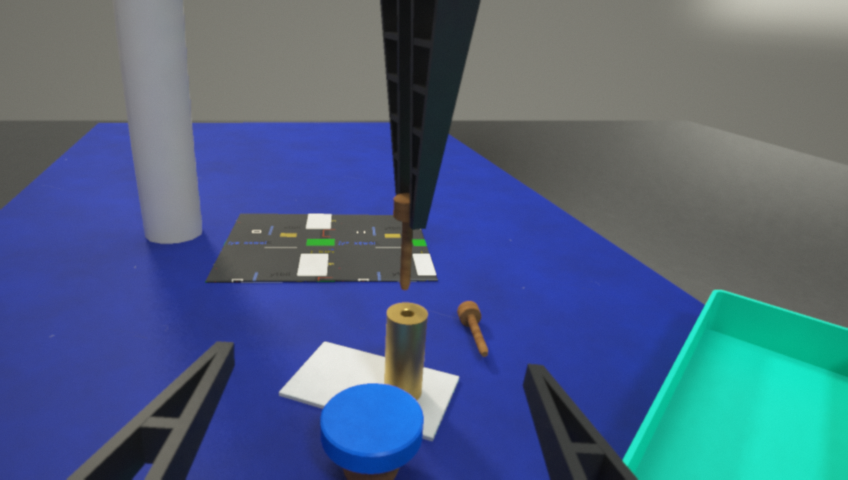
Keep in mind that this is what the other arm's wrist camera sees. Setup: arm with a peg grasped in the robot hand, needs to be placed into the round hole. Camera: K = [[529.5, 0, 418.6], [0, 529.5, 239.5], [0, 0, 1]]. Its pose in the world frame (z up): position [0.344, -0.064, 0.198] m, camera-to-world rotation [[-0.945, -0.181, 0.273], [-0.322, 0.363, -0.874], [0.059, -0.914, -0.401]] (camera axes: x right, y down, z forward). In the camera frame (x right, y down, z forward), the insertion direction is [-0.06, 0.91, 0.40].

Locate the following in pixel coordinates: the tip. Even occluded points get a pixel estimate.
(404, 288)
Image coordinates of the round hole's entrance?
(407, 313)
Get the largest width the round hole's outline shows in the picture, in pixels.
14
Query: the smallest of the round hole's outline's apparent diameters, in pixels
7
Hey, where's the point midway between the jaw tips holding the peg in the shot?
(410, 220)
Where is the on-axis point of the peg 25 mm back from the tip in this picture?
(406, 246)
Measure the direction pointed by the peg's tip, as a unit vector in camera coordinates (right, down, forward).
[-0.05, 0.91, 0.40]
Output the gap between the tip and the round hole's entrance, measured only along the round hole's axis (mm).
6.5
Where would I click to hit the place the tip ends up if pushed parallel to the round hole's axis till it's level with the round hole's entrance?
(404, 299)
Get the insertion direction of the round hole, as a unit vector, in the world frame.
[0.00, 0.00, -1.00]
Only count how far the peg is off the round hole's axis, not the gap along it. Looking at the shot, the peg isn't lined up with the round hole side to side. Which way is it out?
Left
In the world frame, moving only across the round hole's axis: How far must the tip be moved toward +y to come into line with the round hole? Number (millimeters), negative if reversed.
12.6
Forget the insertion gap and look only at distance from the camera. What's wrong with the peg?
Too far from the camera.
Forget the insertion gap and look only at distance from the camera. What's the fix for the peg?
Move it toward the camera.
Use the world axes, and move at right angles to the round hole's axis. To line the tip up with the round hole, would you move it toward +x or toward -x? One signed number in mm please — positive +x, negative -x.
-6.4
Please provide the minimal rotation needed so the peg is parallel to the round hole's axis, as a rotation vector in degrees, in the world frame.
[0, 0, 0]
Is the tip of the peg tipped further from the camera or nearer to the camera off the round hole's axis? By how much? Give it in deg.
0.2° further
